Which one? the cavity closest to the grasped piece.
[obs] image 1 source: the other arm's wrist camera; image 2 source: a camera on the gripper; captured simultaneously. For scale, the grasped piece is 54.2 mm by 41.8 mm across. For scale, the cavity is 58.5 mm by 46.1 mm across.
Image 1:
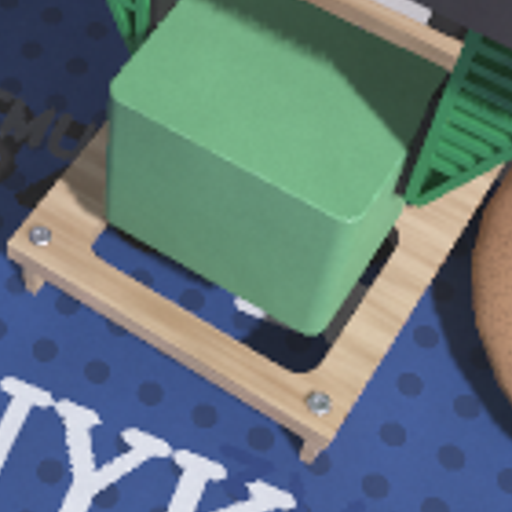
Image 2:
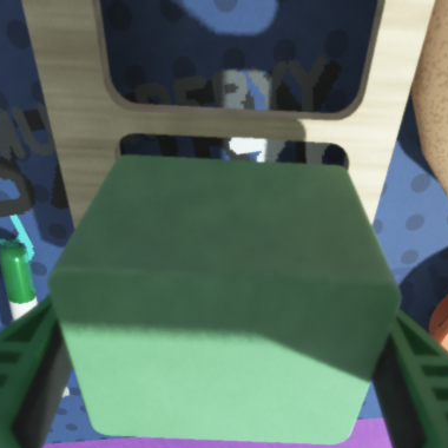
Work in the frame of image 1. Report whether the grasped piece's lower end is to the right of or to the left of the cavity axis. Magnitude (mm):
0 mm
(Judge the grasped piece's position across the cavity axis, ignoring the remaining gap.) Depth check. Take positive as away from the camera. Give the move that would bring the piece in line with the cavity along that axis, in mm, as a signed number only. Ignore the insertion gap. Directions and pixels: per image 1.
-1
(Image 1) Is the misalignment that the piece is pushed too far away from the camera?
Yes
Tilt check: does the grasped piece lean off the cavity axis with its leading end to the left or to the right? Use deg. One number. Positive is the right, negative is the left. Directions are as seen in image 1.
1
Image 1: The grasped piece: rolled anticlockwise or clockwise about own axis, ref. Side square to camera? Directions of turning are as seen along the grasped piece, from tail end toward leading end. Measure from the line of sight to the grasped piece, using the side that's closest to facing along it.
clockwise
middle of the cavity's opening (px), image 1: x=244, y=238
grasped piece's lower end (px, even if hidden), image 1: x=253, y=208
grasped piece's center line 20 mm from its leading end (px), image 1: x=263, y=158
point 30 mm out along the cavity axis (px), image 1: x=260, y=165
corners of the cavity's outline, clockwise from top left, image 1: x=187, y=110, x=408, y=229, x=308, y=383, x=79, y=247
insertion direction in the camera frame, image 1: [0.03, 0.54, 0.84]
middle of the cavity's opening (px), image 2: x=230, y=226
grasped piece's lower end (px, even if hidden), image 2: x=229, y=243
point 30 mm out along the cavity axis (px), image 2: x=227, y=289
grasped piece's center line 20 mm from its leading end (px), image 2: x=227, y=288
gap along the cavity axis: 11 mm
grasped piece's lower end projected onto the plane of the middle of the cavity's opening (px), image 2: x=230, y=222
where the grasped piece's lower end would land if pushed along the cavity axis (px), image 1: x=246, y=234
